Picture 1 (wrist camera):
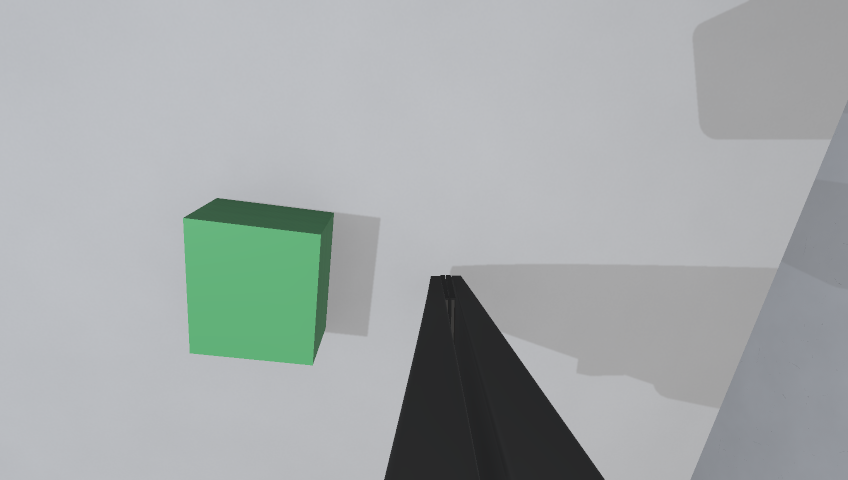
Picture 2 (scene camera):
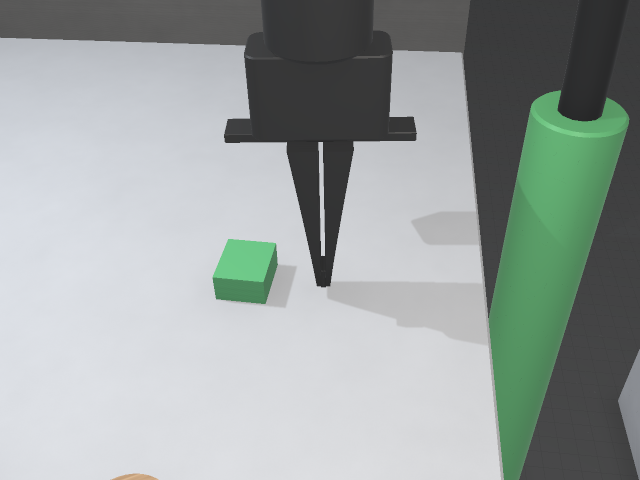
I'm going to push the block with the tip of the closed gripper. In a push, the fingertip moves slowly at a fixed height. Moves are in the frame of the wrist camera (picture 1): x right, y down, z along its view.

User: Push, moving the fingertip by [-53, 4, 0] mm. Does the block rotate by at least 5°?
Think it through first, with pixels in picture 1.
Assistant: The push goes from [445, 297] to [280, 311].
In picture 1, it goes mostly left.
The center of mass is at [264, 280].
The push's line passes below the center of mass.
Pushing left, below the center of mass, turns it clockwise.
Answer: Yes

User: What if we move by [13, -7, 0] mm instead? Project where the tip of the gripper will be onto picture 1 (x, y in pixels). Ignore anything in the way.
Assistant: [486, 275]

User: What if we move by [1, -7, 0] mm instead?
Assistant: [447, 275]

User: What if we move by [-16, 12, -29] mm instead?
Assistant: [386, 361]

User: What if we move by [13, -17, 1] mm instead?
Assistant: [485, 244]
